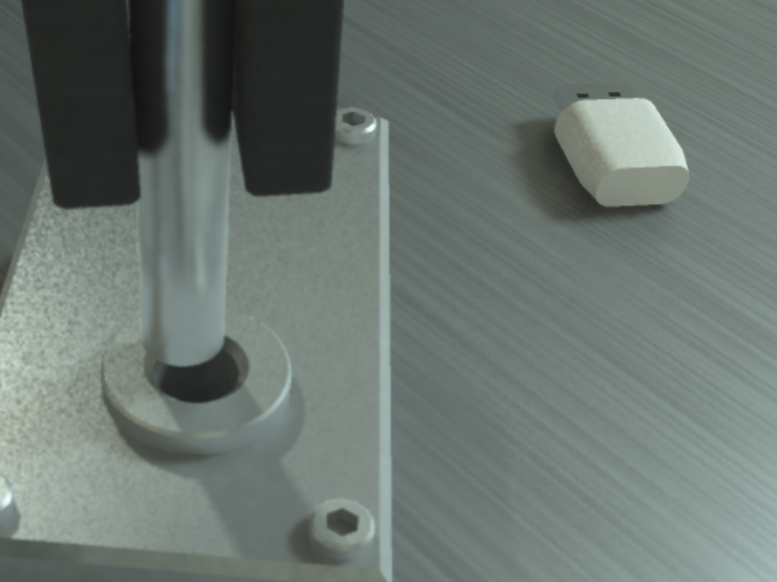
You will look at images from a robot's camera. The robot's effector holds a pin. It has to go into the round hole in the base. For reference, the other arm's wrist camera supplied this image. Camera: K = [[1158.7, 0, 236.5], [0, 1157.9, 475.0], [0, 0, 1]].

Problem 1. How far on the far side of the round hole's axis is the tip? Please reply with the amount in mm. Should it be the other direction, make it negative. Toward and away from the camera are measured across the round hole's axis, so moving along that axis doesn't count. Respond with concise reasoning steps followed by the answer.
Tip at (182,342), round hole at (196,365)
Gap along the axis ≈ 2.3 mm
Pushed straight in, it lands at (182,357)
Its miss has a component of 7.9 px to the far side
Scale that way ≈ 6.13 px/mm
Offset = 7.9 / 6.13 = 1.3 mm
Answer: 1.3

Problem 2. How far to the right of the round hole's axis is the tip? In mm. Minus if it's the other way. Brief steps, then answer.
Tip at (182,342), round hole at (196,365)
Gap along the axis ≈ 2.3 mm
Pushed straight in, it lands at (182,357)
Its miss has a component of 13.5 px left
Scale that way ≈ 8.8 px/mm
Offset = 13.5 / 8.8 = 1.5 mm
Answer: -1.5

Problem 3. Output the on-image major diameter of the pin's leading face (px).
69

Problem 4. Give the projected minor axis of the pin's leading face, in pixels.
47

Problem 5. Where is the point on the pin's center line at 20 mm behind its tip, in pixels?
(182,194)

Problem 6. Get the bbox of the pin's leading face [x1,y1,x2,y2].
[148, 318, 217, 366]

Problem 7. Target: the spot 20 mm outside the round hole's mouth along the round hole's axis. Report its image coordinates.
(197,221)

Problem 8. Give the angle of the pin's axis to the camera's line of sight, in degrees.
47

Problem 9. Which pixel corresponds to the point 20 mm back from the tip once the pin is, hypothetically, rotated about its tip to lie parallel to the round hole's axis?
(182,194)
